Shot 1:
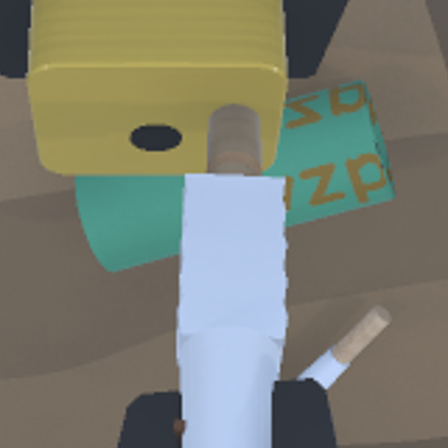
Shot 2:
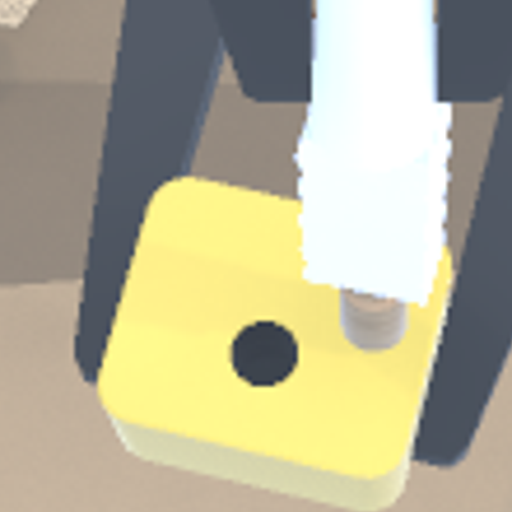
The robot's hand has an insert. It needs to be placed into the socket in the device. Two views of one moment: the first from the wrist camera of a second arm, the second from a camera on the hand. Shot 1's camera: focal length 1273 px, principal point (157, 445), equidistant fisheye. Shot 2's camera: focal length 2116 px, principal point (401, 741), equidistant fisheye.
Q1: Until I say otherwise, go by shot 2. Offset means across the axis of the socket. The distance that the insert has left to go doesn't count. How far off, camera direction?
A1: 1 mm too far from the camera.
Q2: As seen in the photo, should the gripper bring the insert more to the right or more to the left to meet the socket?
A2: It should bring it more to the left.
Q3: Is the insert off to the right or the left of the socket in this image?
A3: The right
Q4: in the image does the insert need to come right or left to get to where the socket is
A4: left
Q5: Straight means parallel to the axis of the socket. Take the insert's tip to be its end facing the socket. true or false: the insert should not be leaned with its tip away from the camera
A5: false
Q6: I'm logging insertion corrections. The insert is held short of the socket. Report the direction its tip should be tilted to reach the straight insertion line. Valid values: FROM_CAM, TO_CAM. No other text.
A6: FROM_CAM
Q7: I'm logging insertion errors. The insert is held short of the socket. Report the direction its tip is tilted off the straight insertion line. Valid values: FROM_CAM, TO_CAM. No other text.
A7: TO_CAM
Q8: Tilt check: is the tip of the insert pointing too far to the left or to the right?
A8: left
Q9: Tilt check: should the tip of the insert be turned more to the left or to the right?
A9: right
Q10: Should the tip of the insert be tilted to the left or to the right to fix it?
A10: The tip should be tilted to the right.
